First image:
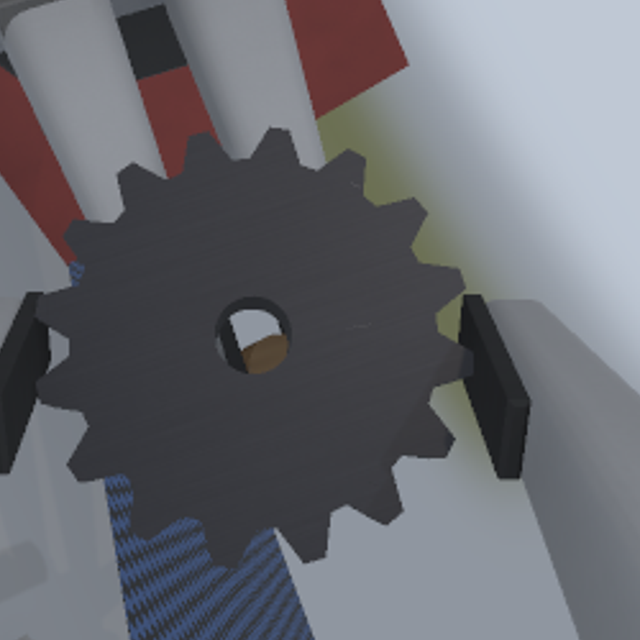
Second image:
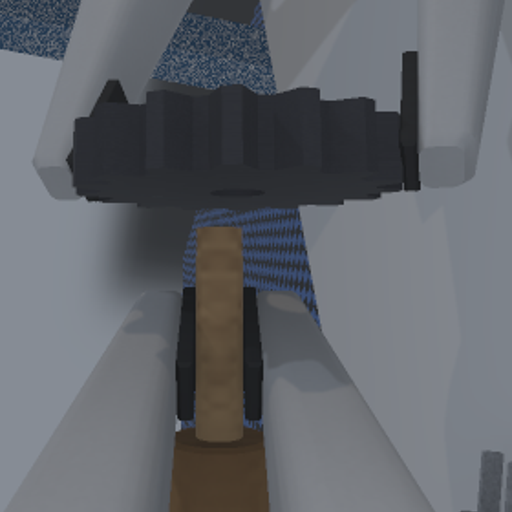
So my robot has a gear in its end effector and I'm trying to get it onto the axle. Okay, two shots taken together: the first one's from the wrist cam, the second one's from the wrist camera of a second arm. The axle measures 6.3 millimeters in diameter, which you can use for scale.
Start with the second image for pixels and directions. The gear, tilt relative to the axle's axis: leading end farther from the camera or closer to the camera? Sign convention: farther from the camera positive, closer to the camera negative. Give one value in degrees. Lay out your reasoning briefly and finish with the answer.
Leading end at [237, 193]
10 mm back along its center line: [236, 119]
If it were straight, that would be at [237, 119]
The difference has a component of 0.5 px farther from the camera
At about 1.59 px/mm, that's 0.5 / 1.59 = 0.3 mm
Its tail end leans asin(0.3 / 10) = 2° that way, so its leading end points closer to the camera
So: -2

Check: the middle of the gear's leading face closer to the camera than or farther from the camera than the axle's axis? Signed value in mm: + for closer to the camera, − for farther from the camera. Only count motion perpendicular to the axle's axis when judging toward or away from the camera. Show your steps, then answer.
Leading end at [237, 193], axle at [219, 228]
Gap along the axis ≈ 4.6 mm
Pushed straight on, it lands at [237, 227]
Its miss has a component of 0.9 px closer to the camera
Scale that way ≈ 0.42 px/mm
Offset = 0.9 / 0.42 = 2.1 mm
So: 2.1

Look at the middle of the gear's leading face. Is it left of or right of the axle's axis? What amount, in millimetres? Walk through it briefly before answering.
Leading end at [237, 193], axle at [219, 228]
Gap along the axis ≈ 4.6 mm
Pushed straight on, it lands at [237, 227]
Its miss has a component of 18.1 px right
Scale that way ≈ 7.45 px/mm
Offset = 18.1 / 7.45 = 2.4 mm
So: Right, 2.4 mm
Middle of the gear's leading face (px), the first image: [251, 344]
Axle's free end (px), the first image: [278, 362]
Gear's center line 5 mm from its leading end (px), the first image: [252, 339]
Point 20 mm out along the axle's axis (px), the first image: [284, 333]
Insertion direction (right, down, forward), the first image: [0.02, 0.29, 0.96]
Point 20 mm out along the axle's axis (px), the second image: [219, 83]
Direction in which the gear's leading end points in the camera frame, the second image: [0.01, 0.99, -0.13]
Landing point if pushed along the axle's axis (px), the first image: [251, 350]

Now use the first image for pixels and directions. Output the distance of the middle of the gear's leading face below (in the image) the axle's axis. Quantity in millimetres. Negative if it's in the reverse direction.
-1.3

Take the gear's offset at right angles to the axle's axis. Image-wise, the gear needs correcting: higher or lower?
Lower
